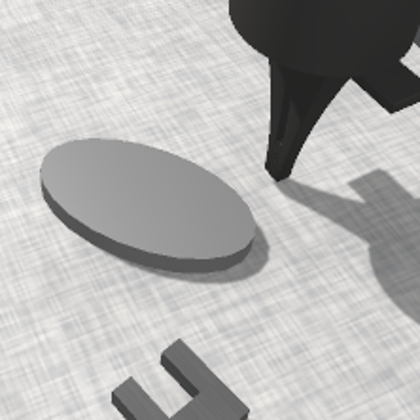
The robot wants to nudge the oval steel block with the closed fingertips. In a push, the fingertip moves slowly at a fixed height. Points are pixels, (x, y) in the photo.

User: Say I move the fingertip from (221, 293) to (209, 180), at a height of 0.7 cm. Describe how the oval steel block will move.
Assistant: It slides, and turns counterclockwise by about 40° (seen from above).
